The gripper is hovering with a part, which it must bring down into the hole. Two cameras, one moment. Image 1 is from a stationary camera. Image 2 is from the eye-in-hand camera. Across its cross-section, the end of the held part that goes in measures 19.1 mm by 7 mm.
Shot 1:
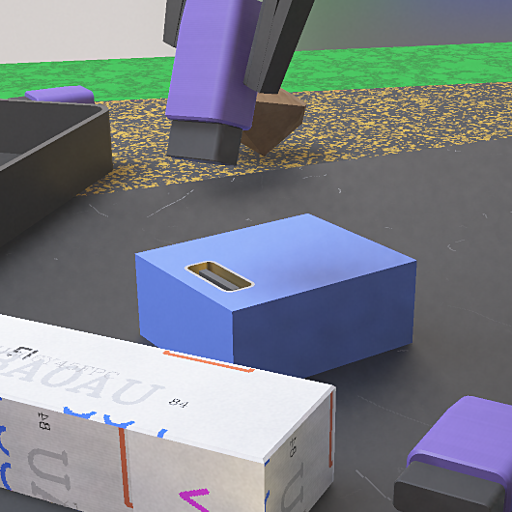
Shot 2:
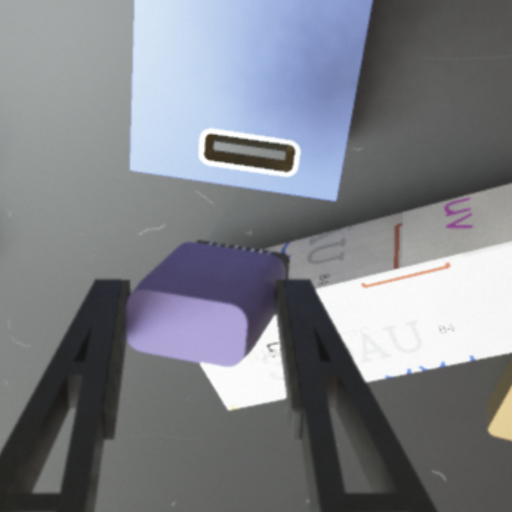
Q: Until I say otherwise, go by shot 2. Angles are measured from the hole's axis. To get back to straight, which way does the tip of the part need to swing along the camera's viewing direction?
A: Toward the camera

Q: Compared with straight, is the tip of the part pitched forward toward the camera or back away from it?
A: The tip is pitched back away from the camera.

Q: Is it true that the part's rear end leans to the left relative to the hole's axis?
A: yes

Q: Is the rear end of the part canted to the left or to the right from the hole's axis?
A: left

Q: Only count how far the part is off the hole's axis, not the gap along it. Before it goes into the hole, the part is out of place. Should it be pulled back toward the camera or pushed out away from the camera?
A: Pulled back

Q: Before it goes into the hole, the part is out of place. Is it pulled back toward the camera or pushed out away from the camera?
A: Pushed out

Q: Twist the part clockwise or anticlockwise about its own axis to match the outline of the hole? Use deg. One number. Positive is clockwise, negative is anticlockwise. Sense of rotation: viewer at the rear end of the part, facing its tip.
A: 5

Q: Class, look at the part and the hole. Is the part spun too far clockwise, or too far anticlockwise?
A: anticlockwise

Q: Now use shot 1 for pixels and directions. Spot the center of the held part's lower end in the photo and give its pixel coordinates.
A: (200, 161)

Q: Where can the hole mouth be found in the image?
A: (218, 276)

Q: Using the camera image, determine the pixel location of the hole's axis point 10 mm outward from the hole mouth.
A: (217, 236)

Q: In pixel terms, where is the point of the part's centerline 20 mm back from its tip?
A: (216, 71)

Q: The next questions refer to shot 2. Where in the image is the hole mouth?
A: (249, 152)

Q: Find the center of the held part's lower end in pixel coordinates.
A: (240, 263)

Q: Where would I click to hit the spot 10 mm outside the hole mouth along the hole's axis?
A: (242, 179)

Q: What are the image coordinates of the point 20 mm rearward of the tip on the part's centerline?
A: (211, 297)

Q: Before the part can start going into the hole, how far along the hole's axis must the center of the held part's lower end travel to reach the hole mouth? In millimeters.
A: 29.7 mm

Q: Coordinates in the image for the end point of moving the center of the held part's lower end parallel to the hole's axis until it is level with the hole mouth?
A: (258, 176)

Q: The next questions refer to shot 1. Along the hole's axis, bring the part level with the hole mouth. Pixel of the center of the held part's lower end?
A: (204, 284)

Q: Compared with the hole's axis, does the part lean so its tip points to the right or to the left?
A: left

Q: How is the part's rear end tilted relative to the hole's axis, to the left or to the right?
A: right
